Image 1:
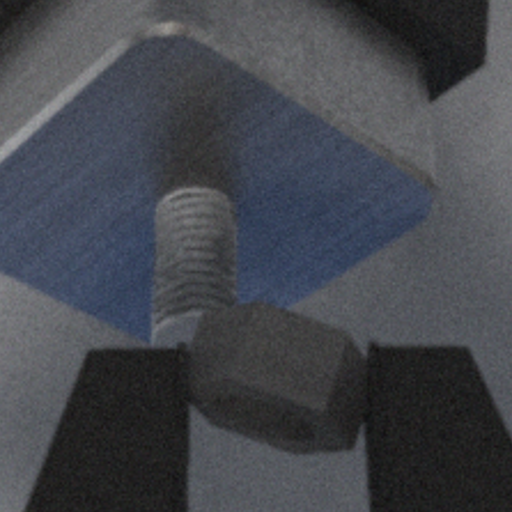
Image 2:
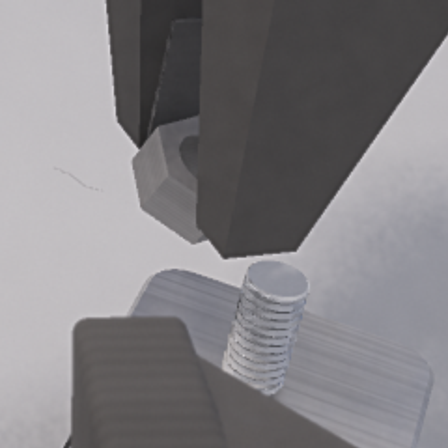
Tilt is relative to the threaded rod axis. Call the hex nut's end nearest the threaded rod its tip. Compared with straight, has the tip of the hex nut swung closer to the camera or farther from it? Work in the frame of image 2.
farther
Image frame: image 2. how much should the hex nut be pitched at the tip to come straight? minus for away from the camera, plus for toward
+9°
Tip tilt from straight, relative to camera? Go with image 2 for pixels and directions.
9° away from the camera.
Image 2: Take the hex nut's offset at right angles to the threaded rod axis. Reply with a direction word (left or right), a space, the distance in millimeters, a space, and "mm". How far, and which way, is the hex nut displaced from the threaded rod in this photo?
left 13.4 mm
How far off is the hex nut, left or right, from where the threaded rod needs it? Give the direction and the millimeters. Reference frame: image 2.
13.4 mm left
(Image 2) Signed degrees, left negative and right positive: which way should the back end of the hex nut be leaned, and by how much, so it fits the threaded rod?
-21°
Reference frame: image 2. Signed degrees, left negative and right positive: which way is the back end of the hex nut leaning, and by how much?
+21°
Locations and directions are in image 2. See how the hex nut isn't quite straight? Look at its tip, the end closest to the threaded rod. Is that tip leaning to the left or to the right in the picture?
Left
